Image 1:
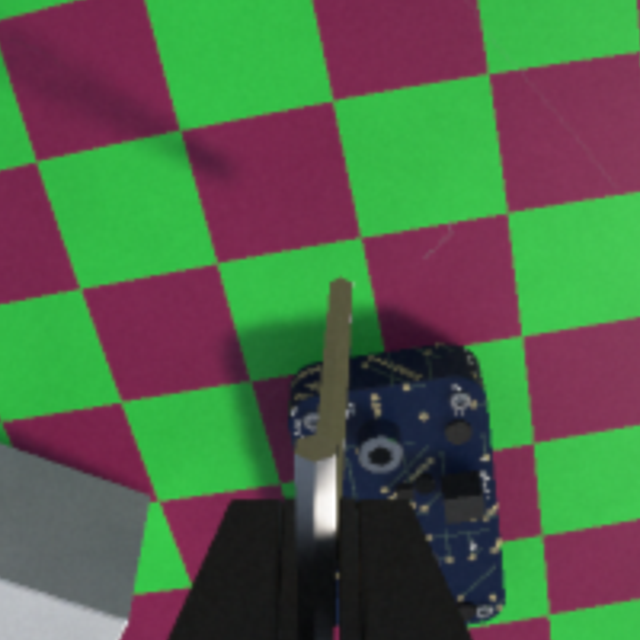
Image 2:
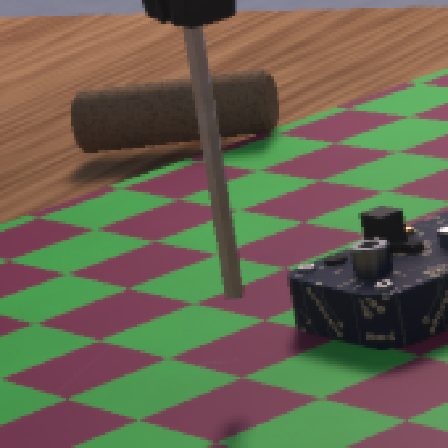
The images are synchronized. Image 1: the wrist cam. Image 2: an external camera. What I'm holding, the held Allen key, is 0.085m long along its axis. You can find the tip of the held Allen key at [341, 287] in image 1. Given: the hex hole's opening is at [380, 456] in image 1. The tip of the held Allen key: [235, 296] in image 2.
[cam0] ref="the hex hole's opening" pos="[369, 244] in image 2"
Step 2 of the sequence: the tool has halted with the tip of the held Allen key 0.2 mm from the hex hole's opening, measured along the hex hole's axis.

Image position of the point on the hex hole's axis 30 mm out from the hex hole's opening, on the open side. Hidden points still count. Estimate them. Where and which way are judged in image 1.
[387, 562]

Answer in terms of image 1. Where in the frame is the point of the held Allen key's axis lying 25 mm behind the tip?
[335, 365]

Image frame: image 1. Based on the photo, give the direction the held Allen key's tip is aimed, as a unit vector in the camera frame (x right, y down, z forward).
[0.05, -0.55, 0.84]

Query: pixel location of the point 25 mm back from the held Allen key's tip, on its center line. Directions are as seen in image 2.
[217, 187]

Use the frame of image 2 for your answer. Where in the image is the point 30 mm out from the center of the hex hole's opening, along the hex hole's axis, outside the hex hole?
[347, 116]

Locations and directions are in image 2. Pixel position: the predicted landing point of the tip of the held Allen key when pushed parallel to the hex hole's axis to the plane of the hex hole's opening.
[235, 297]

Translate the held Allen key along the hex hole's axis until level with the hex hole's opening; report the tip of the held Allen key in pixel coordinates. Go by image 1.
[341, 286]

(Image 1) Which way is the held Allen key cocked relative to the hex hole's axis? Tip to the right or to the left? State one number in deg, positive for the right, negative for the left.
+3

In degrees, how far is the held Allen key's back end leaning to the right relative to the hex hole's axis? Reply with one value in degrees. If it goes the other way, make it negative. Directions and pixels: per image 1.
-3

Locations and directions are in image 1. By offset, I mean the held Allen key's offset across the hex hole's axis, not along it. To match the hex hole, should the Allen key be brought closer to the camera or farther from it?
Farther

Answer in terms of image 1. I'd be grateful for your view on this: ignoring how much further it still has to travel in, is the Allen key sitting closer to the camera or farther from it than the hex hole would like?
closer

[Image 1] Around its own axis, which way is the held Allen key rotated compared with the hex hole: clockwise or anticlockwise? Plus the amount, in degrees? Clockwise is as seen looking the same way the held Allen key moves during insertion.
Can't tell exactly from this view: probably between 15° clockwise and 20° anticlockwise. I'd look again from closer, or from another side.

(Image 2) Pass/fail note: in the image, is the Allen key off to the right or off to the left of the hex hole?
Off to the left

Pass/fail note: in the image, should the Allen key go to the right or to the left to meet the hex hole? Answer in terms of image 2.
To the right
